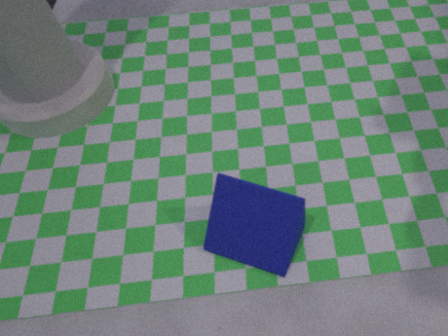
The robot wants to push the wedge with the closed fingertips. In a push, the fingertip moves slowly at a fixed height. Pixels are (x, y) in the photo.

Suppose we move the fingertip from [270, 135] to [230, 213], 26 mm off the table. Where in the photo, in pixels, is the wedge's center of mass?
[256, 222]

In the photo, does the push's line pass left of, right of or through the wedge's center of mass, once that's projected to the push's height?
Left of it

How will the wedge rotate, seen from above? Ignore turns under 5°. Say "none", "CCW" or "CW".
CCW
